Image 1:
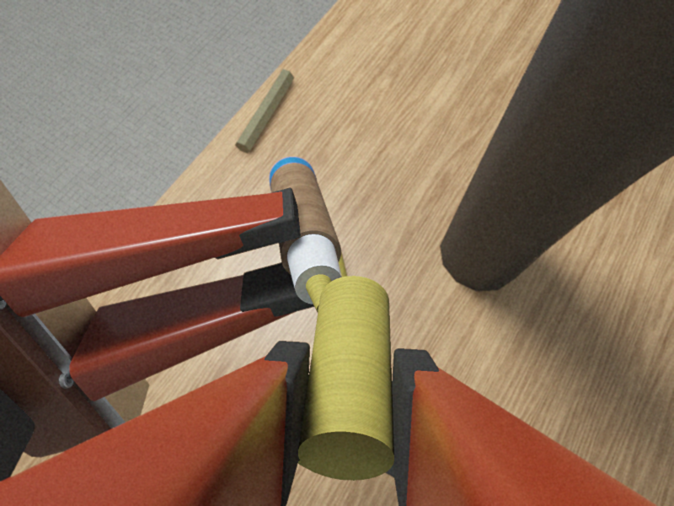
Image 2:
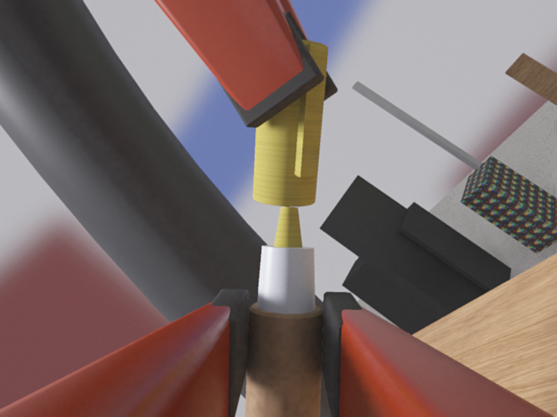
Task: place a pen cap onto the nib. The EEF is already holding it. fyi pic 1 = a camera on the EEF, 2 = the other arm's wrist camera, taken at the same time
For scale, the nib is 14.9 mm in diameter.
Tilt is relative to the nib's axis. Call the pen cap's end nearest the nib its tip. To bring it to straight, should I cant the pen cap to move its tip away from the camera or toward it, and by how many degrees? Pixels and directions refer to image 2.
Tip toward the camera, 15.3°

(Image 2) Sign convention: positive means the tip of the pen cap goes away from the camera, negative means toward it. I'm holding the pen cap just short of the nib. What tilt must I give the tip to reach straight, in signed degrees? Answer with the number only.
-15.3

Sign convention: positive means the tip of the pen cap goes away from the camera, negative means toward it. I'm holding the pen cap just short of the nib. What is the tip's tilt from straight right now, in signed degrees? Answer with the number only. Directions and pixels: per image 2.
15.3

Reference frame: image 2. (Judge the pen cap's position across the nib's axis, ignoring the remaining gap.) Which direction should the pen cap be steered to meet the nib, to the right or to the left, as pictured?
It should be steered to the right.

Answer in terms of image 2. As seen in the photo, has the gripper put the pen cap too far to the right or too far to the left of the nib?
It has put it too far to the left.

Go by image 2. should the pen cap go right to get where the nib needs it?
yes

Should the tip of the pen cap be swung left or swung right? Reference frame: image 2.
It should be swung right.

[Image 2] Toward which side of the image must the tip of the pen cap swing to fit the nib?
Right

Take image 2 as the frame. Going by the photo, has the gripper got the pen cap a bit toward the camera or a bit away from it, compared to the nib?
A bit away from the camera, 7.8 mm.

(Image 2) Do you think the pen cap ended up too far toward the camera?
No

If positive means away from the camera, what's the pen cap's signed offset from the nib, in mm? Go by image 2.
+7.8 mm
